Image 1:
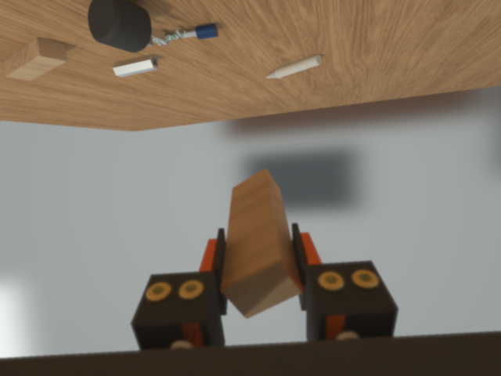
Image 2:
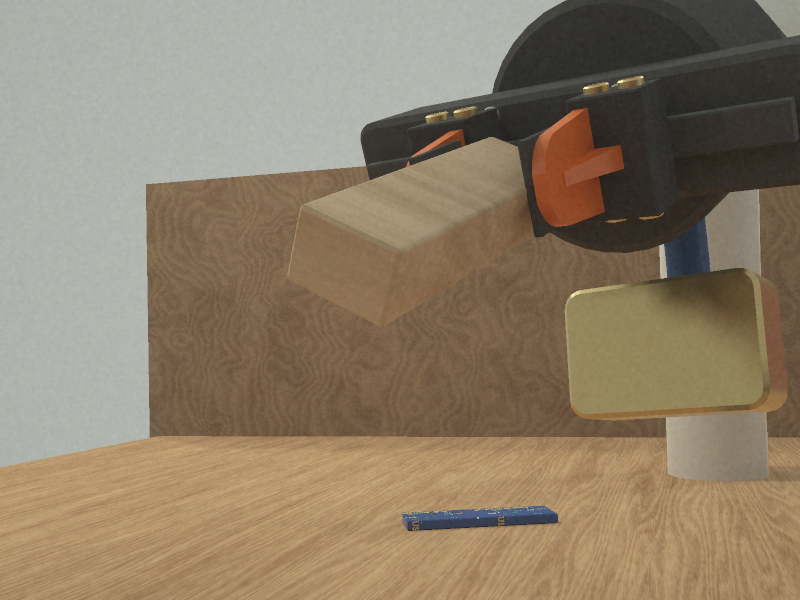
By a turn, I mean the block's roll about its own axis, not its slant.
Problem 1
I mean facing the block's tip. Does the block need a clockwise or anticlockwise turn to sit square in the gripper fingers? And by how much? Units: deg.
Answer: 28° anticlockwise

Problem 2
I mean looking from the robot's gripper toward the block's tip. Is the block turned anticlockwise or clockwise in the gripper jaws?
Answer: Anticlockwise
